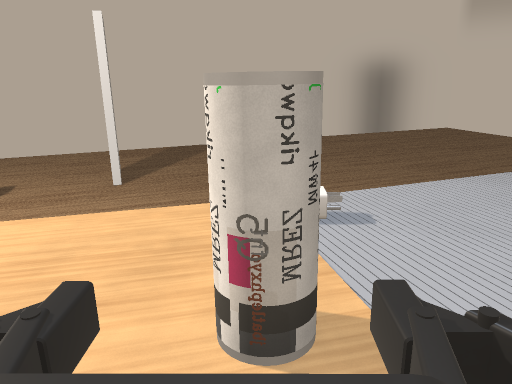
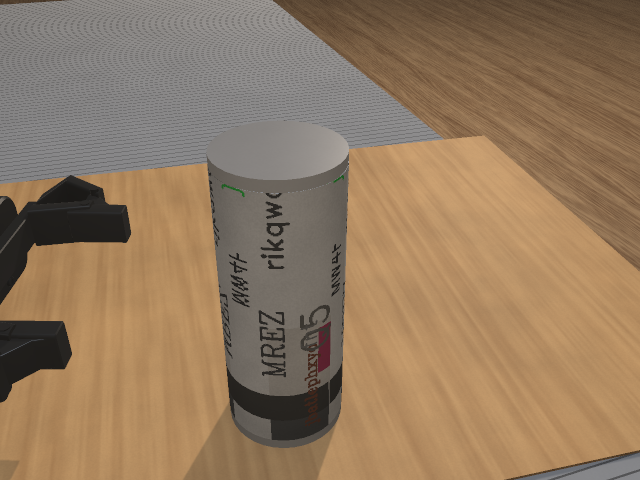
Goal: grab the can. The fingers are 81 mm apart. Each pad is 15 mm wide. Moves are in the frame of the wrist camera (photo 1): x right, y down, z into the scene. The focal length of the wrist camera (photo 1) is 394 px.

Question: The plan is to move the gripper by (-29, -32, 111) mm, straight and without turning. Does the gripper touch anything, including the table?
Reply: Yes.
